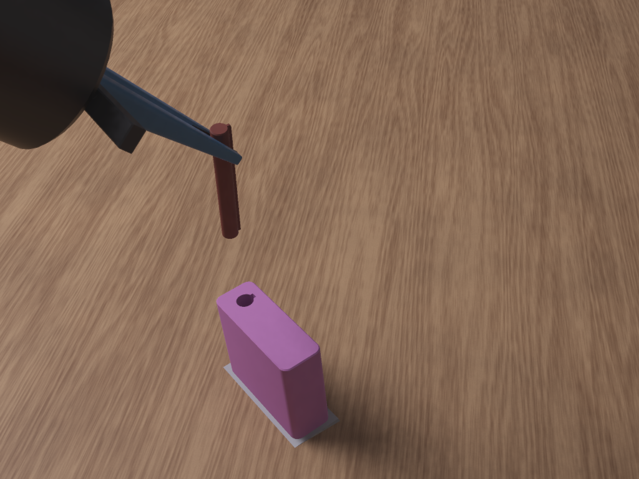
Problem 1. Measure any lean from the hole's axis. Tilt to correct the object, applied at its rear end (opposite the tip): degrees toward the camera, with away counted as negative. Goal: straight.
-8.9°
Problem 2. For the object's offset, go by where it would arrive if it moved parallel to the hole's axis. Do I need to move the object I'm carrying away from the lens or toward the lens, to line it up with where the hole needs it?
I need to move it toward the lens.
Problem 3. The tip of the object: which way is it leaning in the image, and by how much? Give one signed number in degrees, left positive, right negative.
3.5°
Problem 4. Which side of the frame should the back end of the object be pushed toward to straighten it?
Left
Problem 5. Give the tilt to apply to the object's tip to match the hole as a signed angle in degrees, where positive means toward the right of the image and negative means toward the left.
+3.5°
